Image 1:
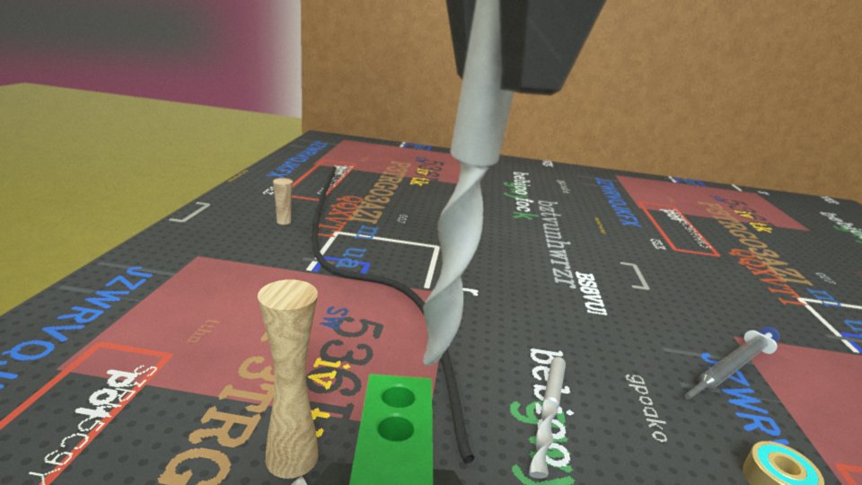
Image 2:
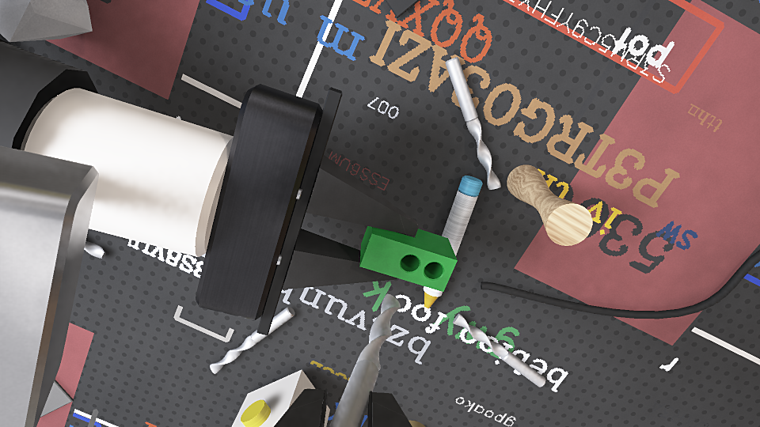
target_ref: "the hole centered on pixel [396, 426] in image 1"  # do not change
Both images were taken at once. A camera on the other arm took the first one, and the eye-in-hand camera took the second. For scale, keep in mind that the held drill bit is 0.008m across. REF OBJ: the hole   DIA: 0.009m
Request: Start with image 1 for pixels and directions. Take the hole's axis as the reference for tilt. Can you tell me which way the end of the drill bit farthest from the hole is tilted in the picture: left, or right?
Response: Right
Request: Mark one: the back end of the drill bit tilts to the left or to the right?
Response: right
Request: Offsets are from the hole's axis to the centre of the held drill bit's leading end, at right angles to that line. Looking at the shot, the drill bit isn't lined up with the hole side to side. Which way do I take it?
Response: Left
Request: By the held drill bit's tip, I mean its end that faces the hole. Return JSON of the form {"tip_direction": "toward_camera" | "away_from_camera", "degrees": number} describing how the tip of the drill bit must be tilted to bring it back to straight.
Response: {"tip_direction": "toward_camera", "degrees": 13}
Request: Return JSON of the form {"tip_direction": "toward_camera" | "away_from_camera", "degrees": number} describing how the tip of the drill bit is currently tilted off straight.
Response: {"tip_direction": "away_from_camera", "degrees": 13}
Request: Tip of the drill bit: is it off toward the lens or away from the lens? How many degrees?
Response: Away from the lens, 13°
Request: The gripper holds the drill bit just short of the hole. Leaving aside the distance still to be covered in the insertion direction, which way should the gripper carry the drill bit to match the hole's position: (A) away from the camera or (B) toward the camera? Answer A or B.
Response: A
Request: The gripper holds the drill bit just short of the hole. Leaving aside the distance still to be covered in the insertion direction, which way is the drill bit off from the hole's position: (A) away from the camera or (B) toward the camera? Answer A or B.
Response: B
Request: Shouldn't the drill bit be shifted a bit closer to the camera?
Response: No
